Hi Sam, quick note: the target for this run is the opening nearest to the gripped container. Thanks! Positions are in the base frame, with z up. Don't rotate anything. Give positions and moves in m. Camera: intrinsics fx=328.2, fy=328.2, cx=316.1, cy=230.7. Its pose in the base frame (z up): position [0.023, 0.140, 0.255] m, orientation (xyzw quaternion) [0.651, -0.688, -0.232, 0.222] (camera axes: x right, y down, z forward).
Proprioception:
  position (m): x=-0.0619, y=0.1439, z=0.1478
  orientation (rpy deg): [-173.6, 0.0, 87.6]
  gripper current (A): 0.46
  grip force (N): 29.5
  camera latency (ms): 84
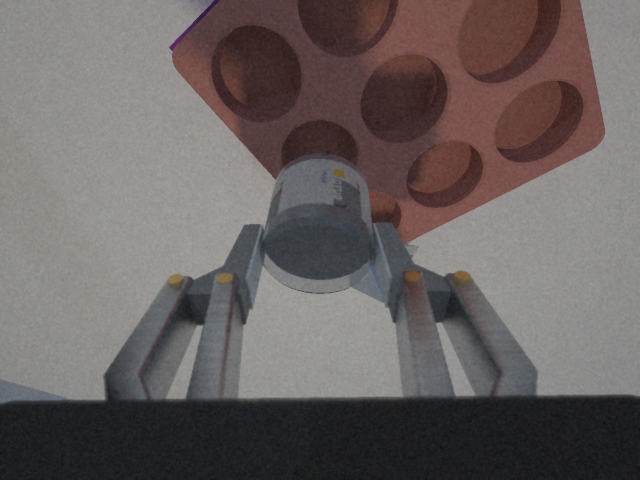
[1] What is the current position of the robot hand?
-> x=-0.0619, y=0.1439, z=0.1478
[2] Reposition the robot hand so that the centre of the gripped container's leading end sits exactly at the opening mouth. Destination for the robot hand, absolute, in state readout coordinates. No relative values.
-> x=-0.0665, y=0.1443, z=0.1030
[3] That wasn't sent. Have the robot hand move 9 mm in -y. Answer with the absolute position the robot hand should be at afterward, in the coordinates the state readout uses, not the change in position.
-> x=-0.0619, y=0.1349, z=0.1478
